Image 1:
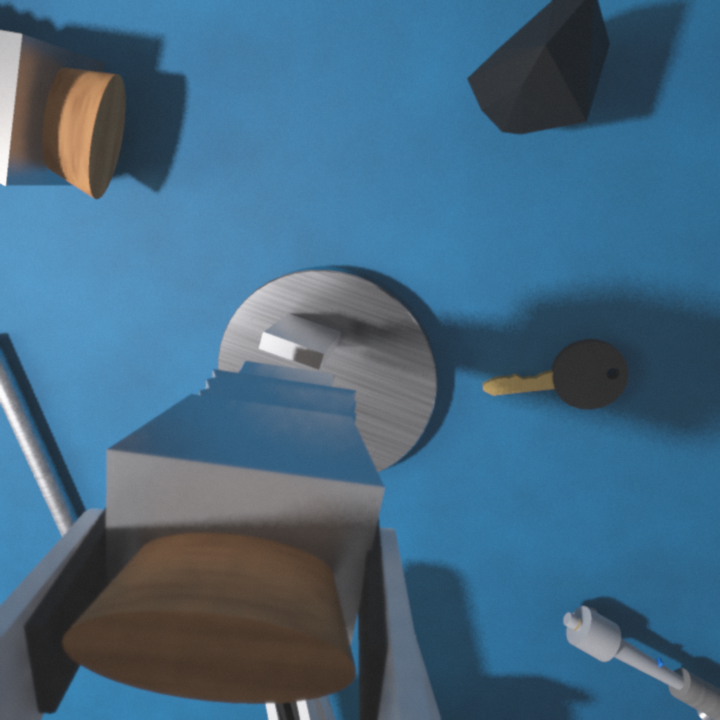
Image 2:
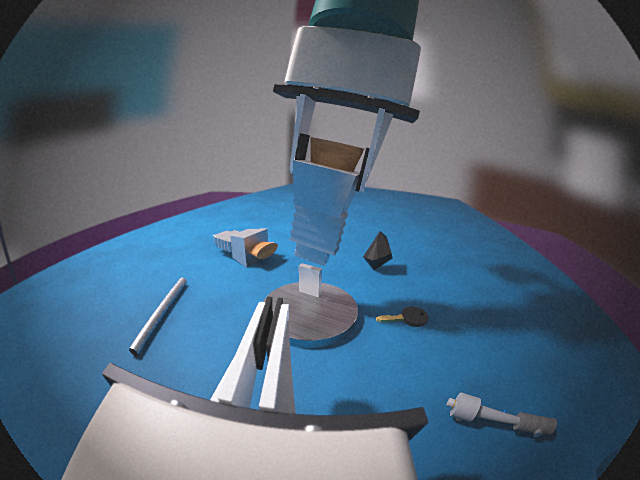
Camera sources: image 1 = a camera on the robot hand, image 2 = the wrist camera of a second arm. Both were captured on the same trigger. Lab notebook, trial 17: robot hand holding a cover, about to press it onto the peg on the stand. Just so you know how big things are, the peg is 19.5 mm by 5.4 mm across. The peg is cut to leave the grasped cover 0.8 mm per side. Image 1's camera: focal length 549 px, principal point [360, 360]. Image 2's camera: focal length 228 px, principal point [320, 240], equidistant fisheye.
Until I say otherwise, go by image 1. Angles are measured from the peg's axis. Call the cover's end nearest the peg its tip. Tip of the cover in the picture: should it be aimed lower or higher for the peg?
lower

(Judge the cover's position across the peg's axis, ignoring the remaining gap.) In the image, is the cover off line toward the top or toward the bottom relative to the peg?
Toward the bottom

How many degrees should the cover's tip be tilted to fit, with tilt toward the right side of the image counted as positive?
10°

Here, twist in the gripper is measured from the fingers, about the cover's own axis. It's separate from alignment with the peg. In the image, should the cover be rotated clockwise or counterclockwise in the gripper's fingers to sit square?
counterclockwise

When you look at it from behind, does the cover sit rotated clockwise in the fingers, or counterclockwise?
clockwise

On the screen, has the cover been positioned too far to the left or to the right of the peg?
It has been positioned too far to the right.

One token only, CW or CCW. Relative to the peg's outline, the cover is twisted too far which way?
CCW

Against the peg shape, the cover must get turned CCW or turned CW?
CW
